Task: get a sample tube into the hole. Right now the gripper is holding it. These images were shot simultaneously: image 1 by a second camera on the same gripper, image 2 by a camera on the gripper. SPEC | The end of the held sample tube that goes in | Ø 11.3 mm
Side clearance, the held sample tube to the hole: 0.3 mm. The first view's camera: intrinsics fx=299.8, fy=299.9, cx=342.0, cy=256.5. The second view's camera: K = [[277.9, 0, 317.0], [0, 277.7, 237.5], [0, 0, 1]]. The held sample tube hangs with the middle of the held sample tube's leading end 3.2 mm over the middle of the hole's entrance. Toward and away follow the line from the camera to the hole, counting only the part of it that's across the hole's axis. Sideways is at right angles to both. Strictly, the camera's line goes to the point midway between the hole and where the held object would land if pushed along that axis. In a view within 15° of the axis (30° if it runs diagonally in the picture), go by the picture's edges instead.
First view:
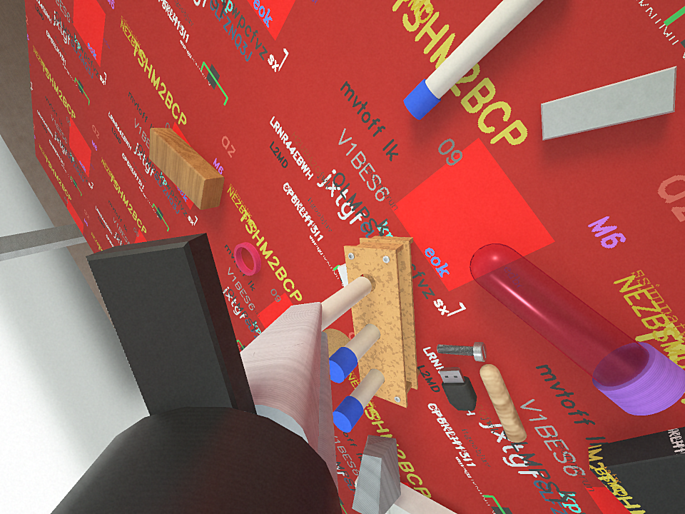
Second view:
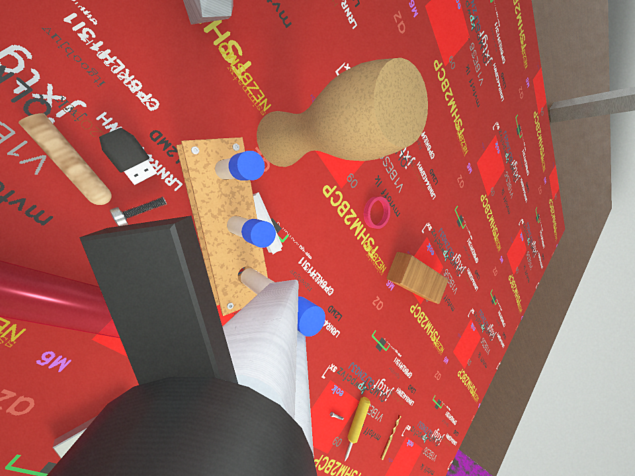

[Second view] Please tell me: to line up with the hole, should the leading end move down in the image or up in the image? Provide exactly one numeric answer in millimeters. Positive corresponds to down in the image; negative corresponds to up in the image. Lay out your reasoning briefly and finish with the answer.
Leading end at [248, 276], hole at [246, 275]
Gap along the axis ≈ 3.2 mm
Pushed straight in, it lands at [246, 275]
Its miss has a component of 0.0 px up in the image
Scale that way ≈ 1.46 px/mm
Offset = 0.0 / 1.46 = 0.0 mm
So: 0.0

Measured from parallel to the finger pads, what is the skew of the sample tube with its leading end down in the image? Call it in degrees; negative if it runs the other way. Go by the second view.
0

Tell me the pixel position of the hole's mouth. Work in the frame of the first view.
[367, 282]

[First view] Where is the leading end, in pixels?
[364, 284]

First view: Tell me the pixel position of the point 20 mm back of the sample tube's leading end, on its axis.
[345, 299]

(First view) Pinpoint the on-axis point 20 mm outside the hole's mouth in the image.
[348, 296]

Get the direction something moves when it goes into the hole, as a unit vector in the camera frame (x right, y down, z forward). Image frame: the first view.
[0.57, -0.31, 0.76]

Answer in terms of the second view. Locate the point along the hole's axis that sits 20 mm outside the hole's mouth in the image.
[258, 283]

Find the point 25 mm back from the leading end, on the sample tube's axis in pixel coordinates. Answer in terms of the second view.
[264, 287]

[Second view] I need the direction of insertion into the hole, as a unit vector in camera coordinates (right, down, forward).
[-0.57, -0.15, 0.81]

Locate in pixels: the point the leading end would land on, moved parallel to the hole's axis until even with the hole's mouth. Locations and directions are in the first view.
[366, 282]

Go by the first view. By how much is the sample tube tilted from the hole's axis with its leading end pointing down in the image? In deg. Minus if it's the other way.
0

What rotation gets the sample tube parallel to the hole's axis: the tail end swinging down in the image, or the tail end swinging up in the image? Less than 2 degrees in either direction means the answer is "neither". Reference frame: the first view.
neither
